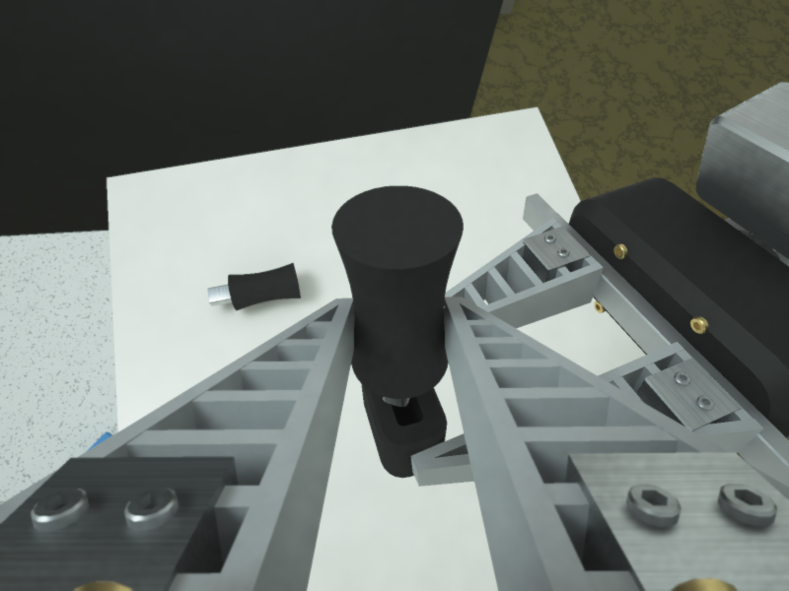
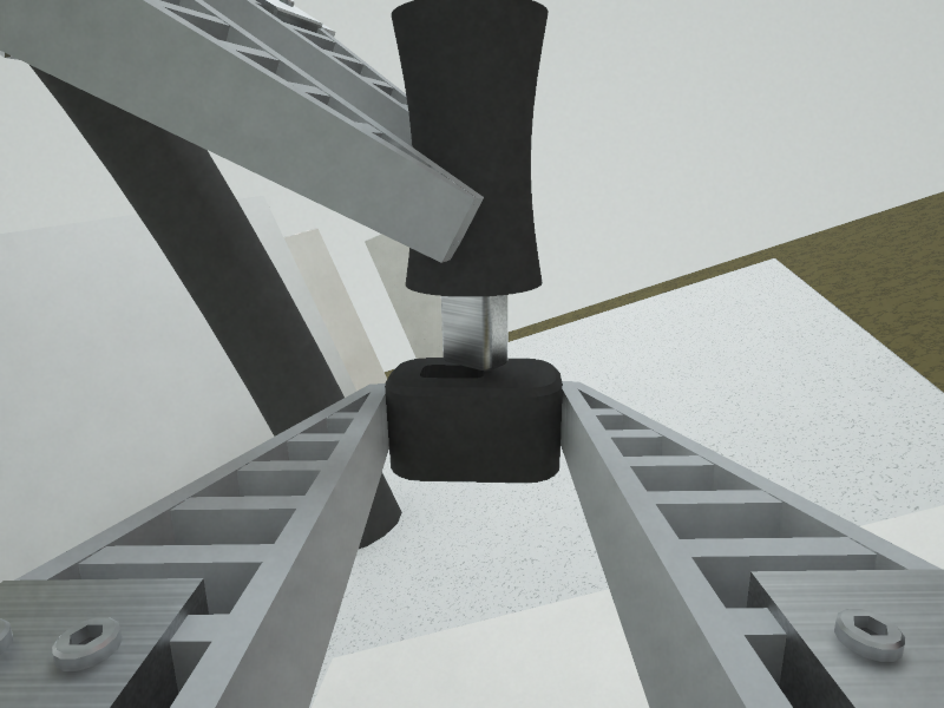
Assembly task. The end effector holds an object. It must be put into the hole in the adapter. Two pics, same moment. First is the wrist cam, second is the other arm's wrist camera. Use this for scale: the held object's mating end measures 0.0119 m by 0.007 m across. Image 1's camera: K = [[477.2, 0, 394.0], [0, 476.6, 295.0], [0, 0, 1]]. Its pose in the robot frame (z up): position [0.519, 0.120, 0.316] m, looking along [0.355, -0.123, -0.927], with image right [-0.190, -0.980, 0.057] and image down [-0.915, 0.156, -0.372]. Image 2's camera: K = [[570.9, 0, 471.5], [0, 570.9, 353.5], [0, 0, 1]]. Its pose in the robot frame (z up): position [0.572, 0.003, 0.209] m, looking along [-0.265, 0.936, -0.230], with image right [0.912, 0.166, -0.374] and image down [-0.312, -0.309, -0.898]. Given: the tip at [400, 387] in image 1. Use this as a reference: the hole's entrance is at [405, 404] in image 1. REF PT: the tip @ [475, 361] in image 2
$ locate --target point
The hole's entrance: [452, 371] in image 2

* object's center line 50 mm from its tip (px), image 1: [398, 256]
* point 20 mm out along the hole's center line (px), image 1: [405, 363]
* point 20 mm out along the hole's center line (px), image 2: [449, 268]
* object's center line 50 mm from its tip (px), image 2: [470, 74]
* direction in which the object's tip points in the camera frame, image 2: [0.02, 0.95, 0.31]
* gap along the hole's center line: 2 mm
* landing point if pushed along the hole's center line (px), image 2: [475, 371]
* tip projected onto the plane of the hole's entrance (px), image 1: [400, 391]
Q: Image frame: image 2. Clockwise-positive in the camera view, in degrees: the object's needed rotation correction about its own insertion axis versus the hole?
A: -34.6°
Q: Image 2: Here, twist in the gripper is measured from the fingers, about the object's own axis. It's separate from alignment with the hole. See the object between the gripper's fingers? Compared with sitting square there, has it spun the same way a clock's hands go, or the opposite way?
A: It has spun the same way as a clock's hands, by 17.7°.
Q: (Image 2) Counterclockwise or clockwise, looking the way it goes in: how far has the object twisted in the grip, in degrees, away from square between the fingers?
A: clockwise, 17.7 degrees
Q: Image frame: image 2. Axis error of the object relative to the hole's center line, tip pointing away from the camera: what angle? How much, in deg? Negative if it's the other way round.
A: -0.1
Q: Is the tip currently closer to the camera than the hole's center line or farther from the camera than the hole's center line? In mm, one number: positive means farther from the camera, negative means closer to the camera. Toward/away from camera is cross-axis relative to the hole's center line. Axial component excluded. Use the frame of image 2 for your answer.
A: 0
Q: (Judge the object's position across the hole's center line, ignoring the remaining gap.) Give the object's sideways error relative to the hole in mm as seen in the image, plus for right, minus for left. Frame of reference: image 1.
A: -1 mm
